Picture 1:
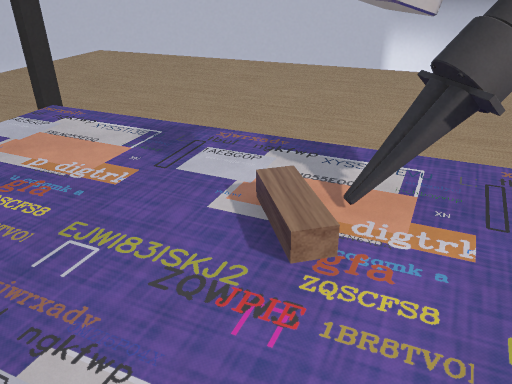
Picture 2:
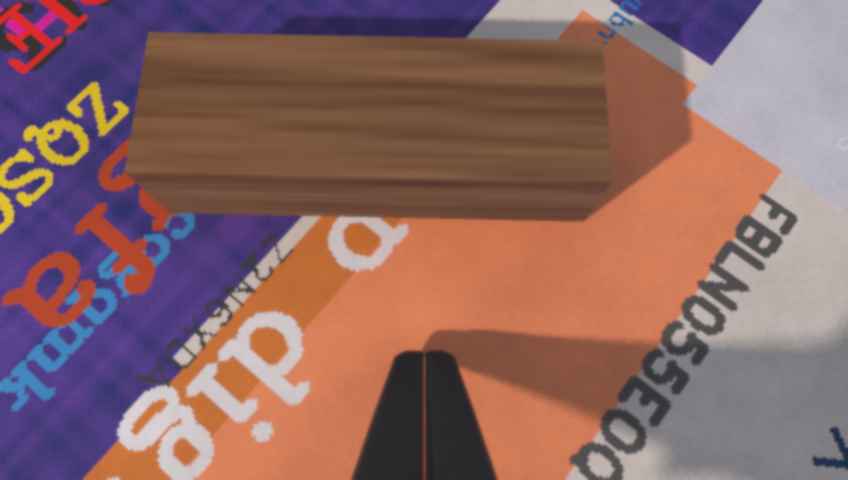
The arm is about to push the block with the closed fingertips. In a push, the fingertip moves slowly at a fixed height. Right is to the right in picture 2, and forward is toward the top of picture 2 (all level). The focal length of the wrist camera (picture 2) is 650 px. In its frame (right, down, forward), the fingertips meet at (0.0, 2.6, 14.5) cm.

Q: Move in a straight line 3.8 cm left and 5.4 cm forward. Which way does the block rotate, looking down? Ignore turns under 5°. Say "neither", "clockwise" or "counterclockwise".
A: clockwise
